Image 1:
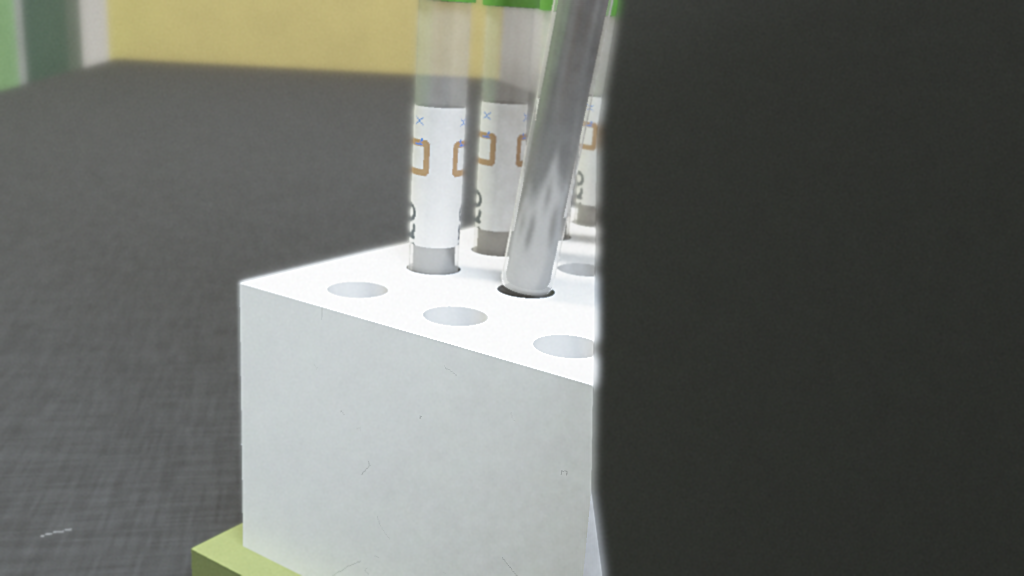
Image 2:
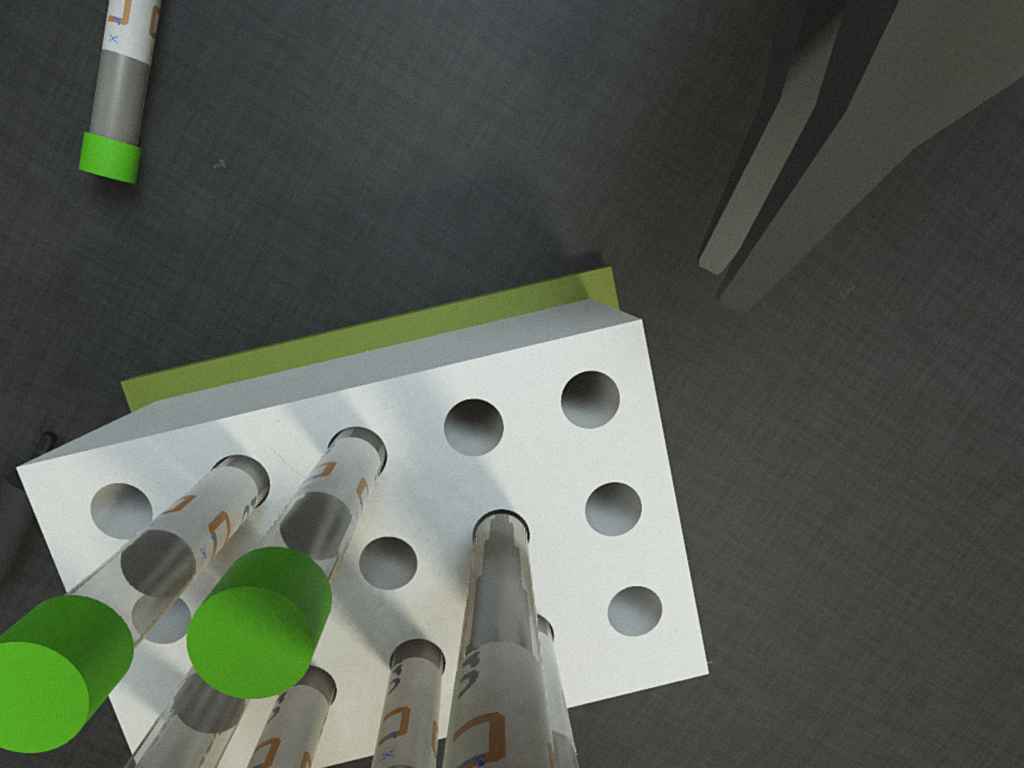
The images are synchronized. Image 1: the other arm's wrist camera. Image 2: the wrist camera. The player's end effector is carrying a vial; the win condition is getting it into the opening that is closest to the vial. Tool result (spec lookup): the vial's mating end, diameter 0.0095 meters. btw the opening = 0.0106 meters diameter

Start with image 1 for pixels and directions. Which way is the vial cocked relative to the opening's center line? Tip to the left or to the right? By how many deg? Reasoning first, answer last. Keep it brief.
Tip at (526, 286)
30 mm back along its center line: (559, 122)
If it were straight, that would be at (538, 118)
The difference has a component of 21.1 px to the right
At about 5.88 px/mm, that's 21.1 / 5.88 = 3.6 mm
Its back end leans asin(3.6 / 30) = 7° that way, so its tip points to the left
Final answer: 7° left
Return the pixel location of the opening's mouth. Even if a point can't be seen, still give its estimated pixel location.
(525, 290)
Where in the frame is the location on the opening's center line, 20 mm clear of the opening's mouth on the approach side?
(533, 180)
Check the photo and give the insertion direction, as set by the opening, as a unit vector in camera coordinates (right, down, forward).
[-0.06, 0.96, 0.27]
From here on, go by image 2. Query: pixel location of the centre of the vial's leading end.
(501, 538)
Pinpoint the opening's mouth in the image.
(501, 536)
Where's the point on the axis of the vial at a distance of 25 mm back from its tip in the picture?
(500, 590)
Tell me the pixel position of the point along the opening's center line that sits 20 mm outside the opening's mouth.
(506, 591)
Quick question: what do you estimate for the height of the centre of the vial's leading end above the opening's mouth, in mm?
0.7
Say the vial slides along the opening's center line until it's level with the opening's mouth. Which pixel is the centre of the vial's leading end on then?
(501, 536)
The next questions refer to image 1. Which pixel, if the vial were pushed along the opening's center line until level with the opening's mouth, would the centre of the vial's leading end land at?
(525, 290)
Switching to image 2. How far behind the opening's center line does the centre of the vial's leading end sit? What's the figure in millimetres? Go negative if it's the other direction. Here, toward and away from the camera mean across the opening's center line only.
0.0
